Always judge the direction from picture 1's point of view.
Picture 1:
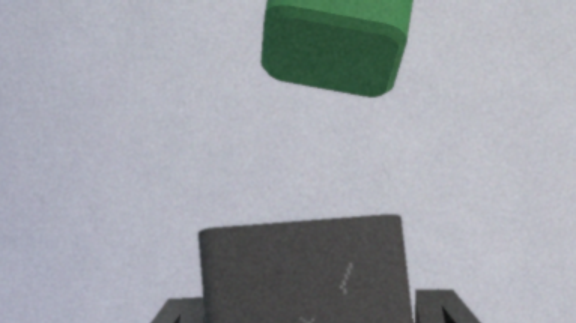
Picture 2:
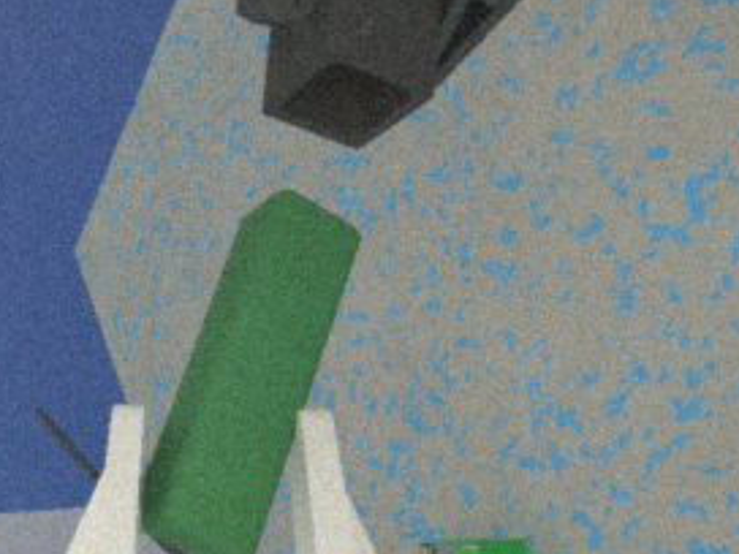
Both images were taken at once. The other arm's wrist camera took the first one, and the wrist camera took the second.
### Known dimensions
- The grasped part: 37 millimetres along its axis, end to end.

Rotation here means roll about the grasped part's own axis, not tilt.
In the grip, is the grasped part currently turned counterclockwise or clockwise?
counterclockwise
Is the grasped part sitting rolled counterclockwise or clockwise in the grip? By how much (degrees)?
23.9° counterclockwise
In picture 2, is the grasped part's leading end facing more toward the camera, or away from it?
away
